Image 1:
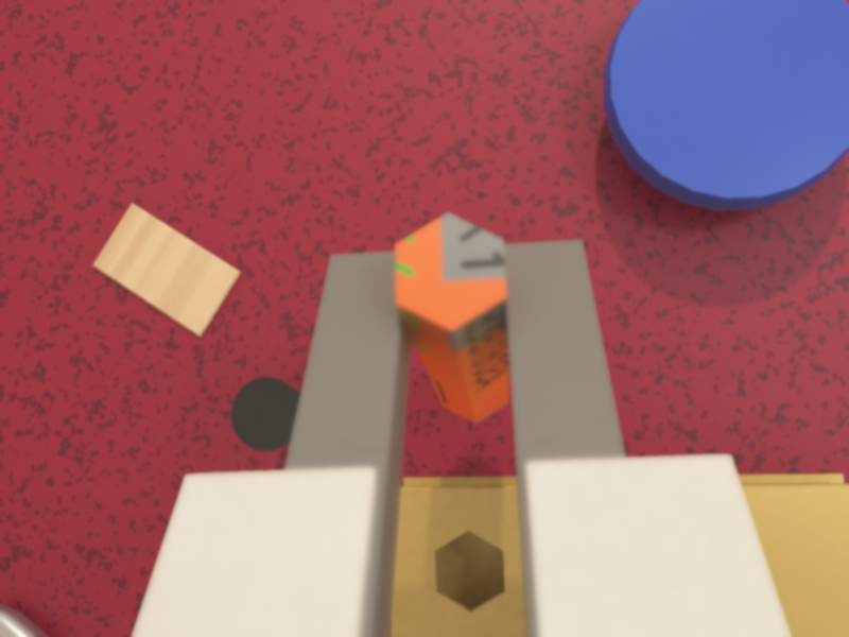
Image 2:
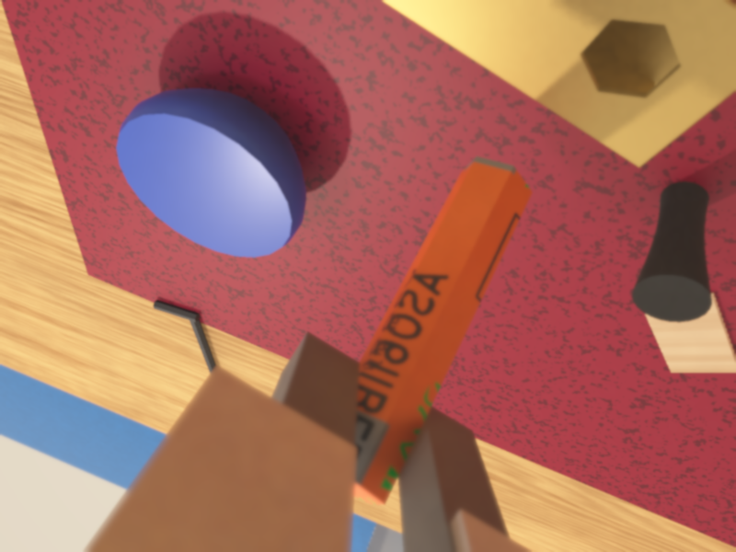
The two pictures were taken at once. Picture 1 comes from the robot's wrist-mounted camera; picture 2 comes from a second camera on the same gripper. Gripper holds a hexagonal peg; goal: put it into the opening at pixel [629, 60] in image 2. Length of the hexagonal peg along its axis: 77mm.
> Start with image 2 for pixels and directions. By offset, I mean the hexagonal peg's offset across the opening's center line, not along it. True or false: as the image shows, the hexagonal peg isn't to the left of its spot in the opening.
False

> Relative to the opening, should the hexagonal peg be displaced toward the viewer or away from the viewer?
Toward the viewer

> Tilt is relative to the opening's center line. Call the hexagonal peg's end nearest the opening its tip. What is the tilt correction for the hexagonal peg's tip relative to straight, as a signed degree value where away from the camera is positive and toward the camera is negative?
+10°

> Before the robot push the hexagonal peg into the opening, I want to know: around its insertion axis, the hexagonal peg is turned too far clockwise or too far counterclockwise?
Too far counterclockwise

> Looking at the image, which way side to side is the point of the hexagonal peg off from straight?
Right
